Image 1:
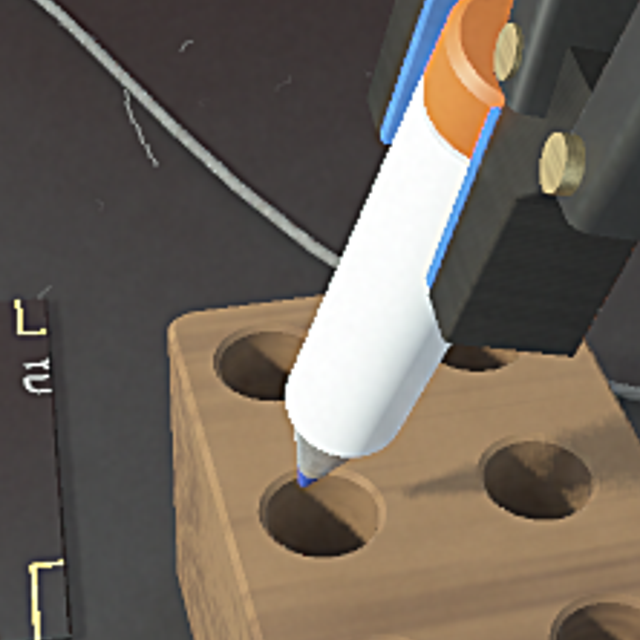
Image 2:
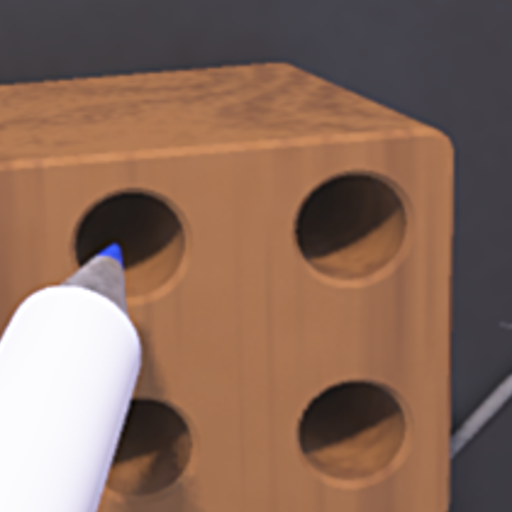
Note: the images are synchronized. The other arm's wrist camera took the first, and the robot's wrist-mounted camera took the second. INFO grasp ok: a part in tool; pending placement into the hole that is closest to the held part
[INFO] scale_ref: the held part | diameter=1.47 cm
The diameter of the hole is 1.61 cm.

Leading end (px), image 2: [114, 250]
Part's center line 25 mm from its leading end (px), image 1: [345, 401]
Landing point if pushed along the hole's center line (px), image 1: [302, 539]
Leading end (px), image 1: [304, 481]
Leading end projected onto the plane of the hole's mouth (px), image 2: [97, 223]
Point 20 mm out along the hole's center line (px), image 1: [327, 406]
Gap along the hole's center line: 11.3 mm
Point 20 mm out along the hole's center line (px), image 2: [168, 301]
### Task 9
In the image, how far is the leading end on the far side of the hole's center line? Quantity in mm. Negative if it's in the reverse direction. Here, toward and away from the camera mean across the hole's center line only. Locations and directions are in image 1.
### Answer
-5.6
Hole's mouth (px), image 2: [131, 247]
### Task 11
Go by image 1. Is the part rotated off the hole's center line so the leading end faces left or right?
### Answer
Left
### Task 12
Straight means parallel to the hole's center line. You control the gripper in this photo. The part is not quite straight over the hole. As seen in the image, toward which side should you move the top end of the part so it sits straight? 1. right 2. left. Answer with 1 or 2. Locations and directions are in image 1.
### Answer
2
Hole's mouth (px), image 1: [322, 510]
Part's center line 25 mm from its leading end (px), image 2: [74, 346]
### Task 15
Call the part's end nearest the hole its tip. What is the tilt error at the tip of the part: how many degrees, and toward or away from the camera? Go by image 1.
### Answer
21° away from the camera
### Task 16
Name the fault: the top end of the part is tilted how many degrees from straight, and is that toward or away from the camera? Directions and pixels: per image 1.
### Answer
21 degrees toward the camera
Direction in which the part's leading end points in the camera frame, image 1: [-0.26, 0.43, 0.86]
